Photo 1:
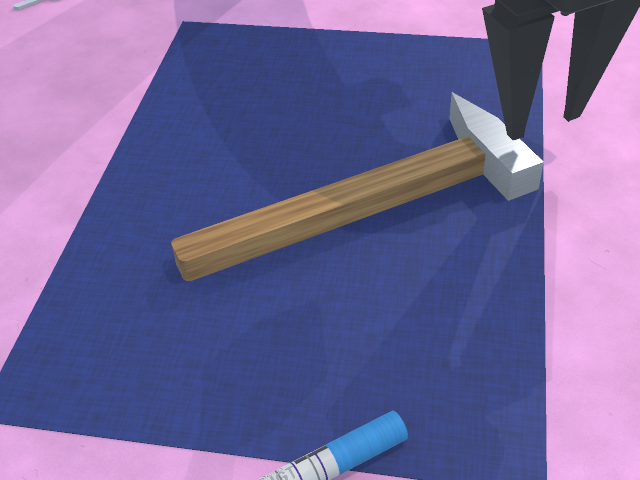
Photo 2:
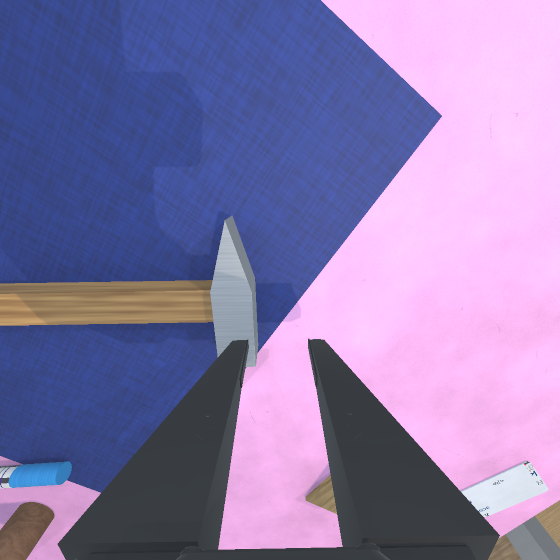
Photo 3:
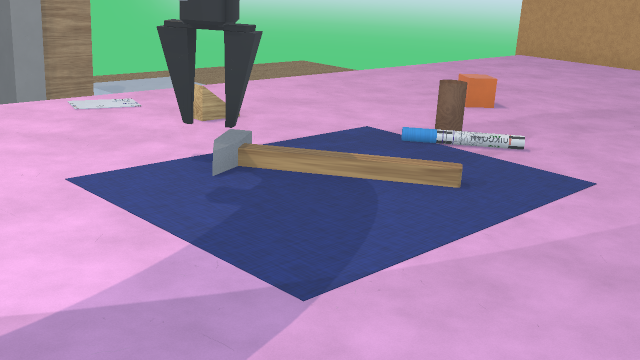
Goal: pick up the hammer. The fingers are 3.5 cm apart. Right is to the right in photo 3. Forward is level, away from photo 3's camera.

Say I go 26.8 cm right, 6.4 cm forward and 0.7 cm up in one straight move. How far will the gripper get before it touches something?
All the way
